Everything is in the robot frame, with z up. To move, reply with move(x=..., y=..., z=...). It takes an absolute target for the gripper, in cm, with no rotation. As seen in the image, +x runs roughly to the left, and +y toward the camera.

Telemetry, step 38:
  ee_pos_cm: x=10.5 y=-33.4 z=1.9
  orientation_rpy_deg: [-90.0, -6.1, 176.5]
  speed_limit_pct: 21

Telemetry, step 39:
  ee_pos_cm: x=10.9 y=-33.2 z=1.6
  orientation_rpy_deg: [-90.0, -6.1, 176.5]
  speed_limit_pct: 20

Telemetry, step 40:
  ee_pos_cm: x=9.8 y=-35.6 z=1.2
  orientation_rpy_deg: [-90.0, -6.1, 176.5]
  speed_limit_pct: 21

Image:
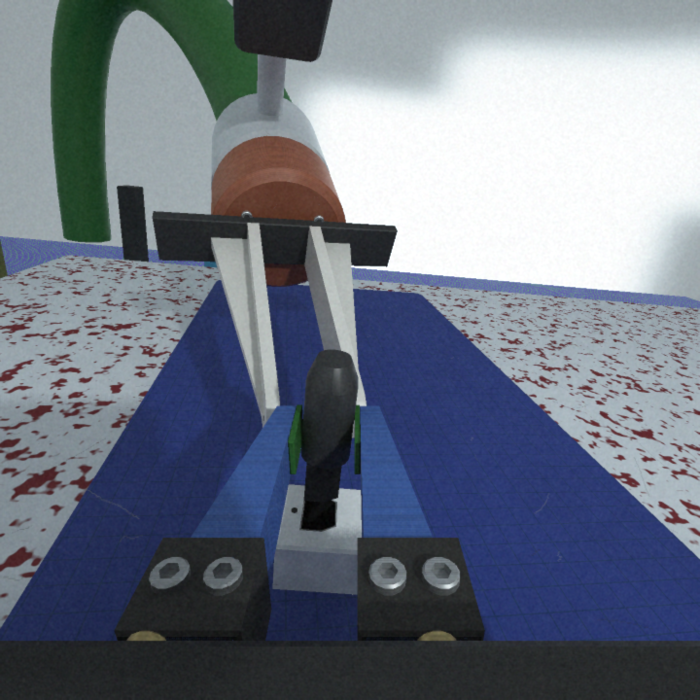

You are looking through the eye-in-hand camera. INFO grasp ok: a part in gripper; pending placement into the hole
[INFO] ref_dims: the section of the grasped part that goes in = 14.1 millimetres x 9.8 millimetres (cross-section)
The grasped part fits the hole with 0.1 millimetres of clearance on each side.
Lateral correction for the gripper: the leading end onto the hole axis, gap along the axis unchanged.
move(x=9.8, y=-35.6, z=1.2)
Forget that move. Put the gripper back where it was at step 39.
move(x=10.9, y=-33.2, z=1.6)
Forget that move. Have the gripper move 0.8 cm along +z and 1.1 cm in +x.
move(x=10.9, y=-35.6, z=2.0)
